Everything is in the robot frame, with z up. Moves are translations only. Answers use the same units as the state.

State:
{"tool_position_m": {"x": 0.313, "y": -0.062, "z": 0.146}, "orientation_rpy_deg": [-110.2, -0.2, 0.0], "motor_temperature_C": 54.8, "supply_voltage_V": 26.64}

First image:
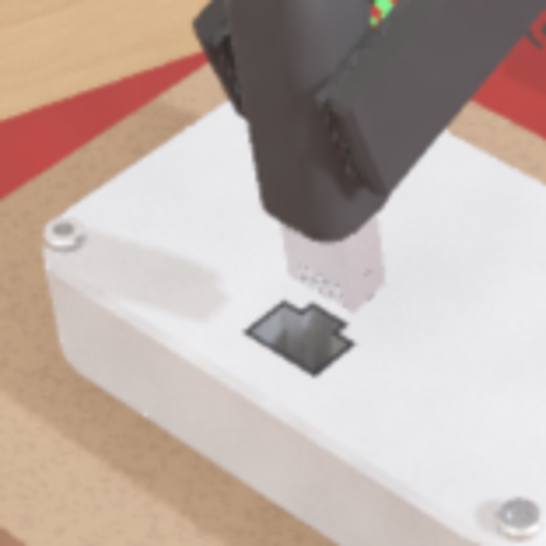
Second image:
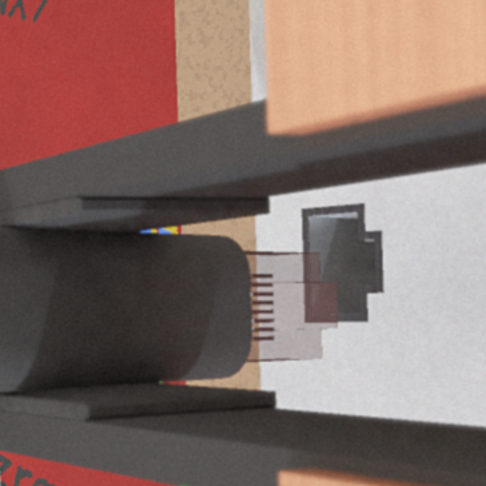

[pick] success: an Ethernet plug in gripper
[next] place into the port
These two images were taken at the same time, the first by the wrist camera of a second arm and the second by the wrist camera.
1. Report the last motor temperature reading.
54.8 C
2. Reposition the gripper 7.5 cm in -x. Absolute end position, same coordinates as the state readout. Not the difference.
{"x": 0.238, "y": -0.062, "z": 0.146}
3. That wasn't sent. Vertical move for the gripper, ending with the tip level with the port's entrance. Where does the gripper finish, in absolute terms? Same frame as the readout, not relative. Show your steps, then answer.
Now at {"x": 0.313, "y": -0.062, "z": 0.146}
Move by {"x": 0.000, "y": 0.000, "z": -0.012}
x: 0.313 + 0.000 = 0.313
y: -0.062 + 0.000 = -0.062
z: 0.146 - 0.012 = 0.134
Answer: {"x": 0.313, "y": -0.062, "z": 0.134}
